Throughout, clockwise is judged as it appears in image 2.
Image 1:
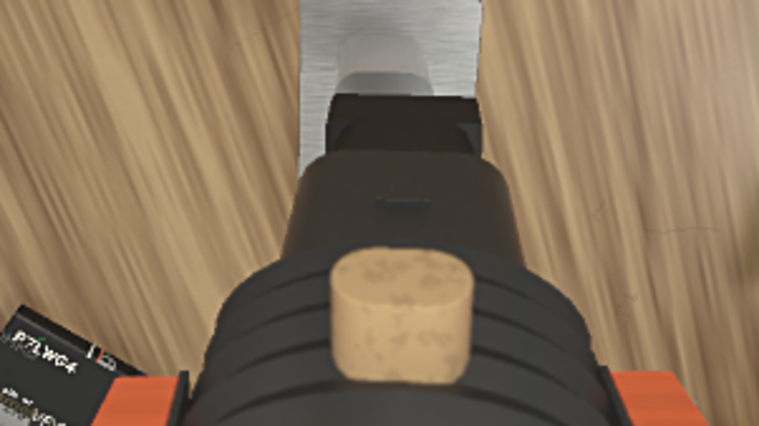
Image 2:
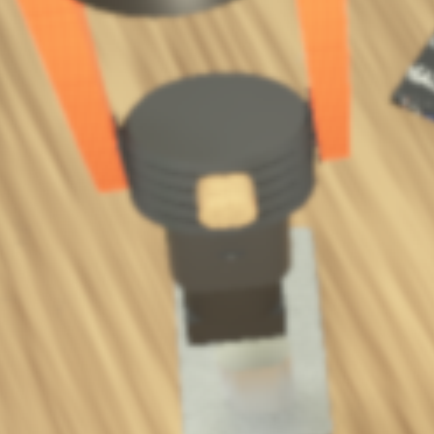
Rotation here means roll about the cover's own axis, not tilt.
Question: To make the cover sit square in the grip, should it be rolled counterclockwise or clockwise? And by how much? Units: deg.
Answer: 0°
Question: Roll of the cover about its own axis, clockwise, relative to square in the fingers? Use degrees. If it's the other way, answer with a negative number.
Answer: 0
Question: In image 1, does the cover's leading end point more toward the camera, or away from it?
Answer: away
